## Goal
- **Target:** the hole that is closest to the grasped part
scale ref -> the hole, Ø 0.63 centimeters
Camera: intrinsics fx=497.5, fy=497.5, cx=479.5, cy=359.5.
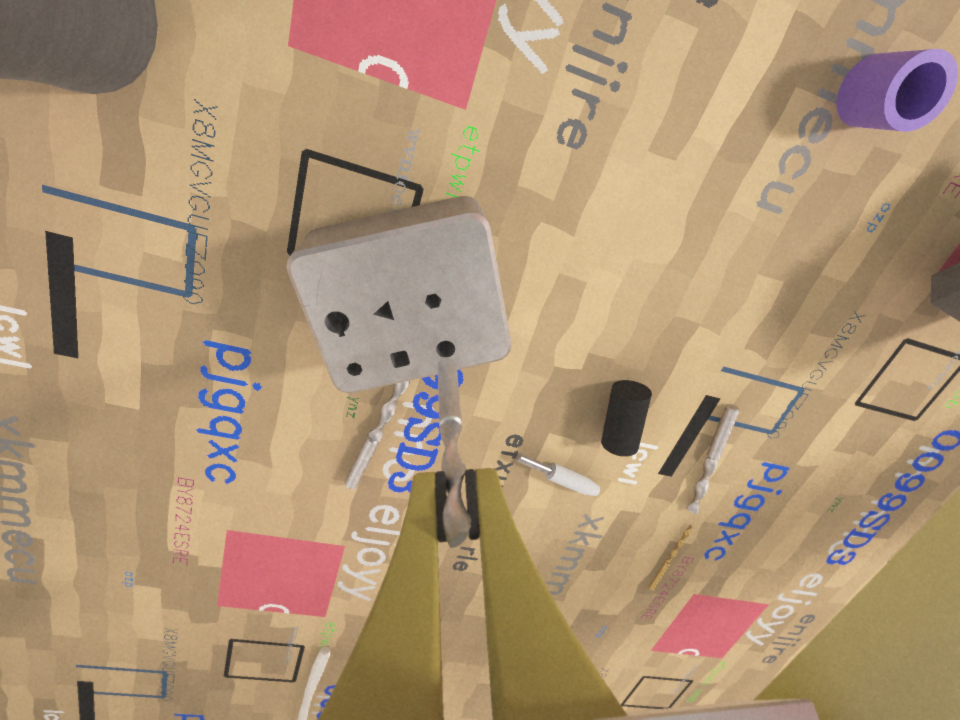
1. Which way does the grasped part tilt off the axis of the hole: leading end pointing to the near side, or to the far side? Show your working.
If it were straight, the grasped part would be seen about 29° from end-on
It's seen about 34° from end-on
Its tail end leans 34 - 29 = 5° to the far side, so its leading end points to the near side
Answer: Near side

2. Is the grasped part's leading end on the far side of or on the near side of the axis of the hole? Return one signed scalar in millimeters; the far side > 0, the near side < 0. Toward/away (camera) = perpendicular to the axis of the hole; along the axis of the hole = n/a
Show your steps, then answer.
Leading end at (446, 365), hole at (445, 349)
Gap along the axis ≈ 13.2 mm
Pushed straight in, it lands at (445, 345)
Its miss has a component of 3.8 px to the near side
Scale that way ≈ 2.71 px/mm
Offset = 3.8 / 2.71 = 1.4 mm
Answer: -1.4

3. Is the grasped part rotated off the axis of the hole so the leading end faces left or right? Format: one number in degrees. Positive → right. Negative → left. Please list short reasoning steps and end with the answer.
Leading end at (446, 365)
50 mm back along its center line: (455, 492)
If it were straight, that would be at (456, 477)
The difference has a component of 2.8 px left
At about 4.57 px/mm, that's 2.8 / 4.57 = 0.6 mm
Its tail end leans asin(0.6 / 50) = 1° that way, so its leading end points right
Answer: 1
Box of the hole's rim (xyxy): [436, 340, 455, 357]
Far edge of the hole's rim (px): (446, 357)
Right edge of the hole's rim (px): (455, 348)
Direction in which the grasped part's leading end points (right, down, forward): [-0.09, -0.56, 0.83]
